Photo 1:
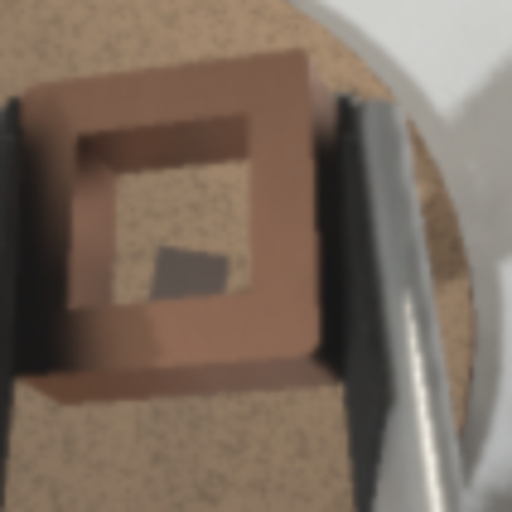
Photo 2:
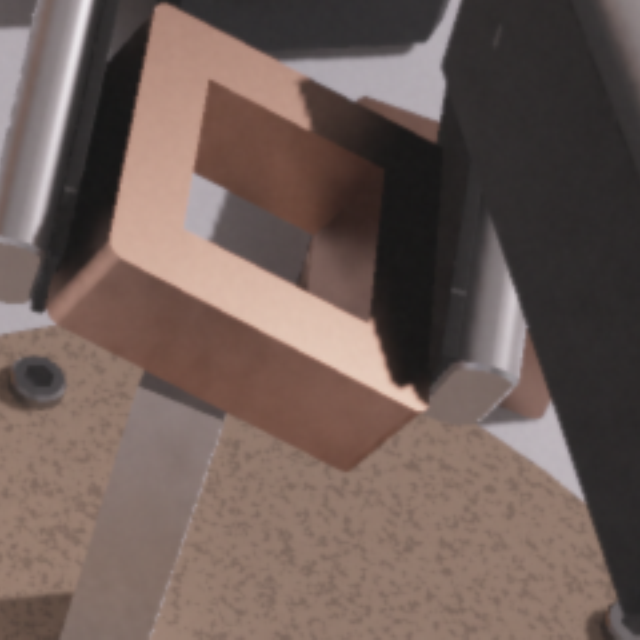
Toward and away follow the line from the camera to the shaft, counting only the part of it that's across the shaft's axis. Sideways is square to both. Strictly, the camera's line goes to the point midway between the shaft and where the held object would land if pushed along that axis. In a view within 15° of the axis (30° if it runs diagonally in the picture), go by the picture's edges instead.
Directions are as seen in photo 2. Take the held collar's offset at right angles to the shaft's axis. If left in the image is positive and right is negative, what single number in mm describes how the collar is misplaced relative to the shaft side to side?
+0.7 mm
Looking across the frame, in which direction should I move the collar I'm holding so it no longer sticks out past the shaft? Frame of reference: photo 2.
To the right.
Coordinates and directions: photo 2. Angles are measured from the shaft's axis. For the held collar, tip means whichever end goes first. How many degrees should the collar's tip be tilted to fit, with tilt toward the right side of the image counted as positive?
19°
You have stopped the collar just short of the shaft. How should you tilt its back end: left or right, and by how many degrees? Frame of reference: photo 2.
Left, 19°
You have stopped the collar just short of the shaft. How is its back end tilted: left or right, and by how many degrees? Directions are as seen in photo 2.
Right, 19°
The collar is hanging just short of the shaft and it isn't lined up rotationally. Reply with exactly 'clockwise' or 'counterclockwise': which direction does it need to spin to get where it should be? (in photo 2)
clockwise
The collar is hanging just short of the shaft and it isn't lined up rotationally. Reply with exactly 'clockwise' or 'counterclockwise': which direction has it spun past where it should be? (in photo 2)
counterclockwise
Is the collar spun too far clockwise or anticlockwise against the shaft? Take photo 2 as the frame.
anticlockwise
